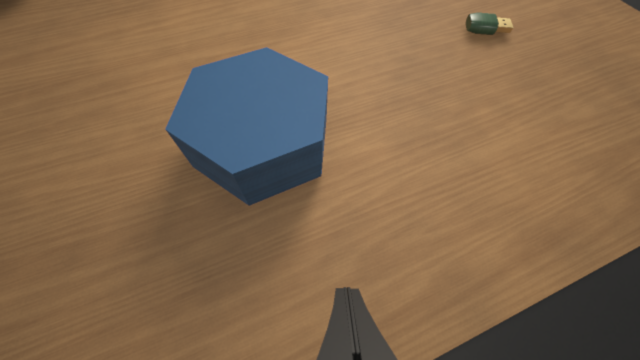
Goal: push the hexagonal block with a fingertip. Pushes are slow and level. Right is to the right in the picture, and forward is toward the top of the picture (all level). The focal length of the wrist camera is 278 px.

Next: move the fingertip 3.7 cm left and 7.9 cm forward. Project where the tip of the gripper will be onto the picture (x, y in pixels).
(263, 130)

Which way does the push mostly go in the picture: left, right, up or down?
up

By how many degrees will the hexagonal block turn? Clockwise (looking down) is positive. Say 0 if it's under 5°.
0
